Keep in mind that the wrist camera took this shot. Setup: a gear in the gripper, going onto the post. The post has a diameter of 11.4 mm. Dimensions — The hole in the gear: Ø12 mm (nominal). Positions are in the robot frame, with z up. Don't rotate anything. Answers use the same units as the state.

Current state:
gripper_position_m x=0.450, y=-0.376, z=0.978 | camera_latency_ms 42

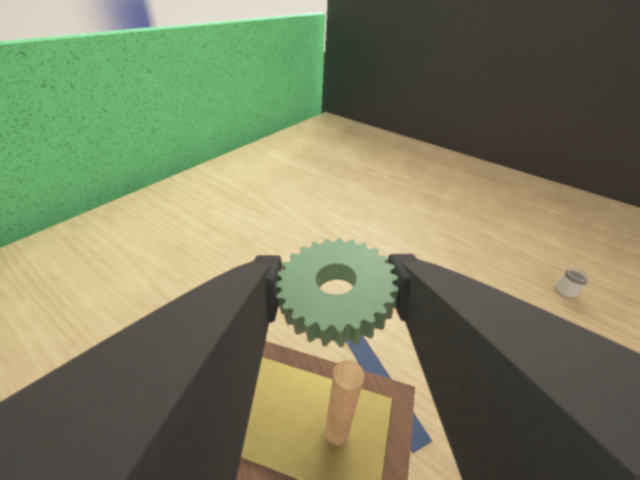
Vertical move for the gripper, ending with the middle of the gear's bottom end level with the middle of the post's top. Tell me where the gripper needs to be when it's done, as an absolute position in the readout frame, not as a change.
x=0.450, y=-0.376, z=0.942
